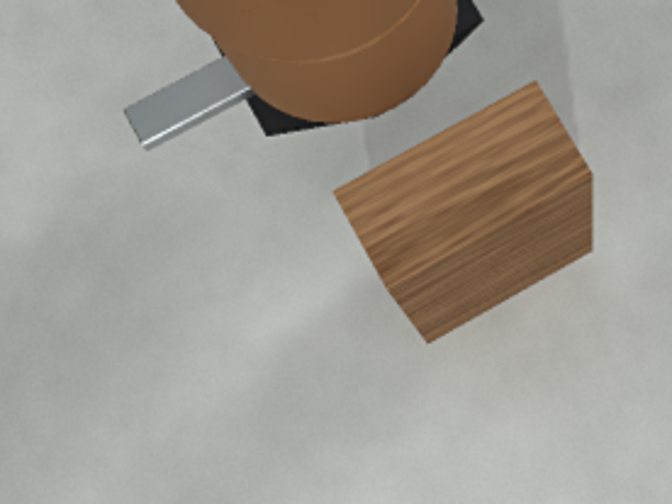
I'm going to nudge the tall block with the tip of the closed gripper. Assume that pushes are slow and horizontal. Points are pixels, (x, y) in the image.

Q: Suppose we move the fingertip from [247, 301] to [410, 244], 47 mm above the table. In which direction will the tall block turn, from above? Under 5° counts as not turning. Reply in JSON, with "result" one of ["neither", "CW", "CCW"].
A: {"result": "neither"}
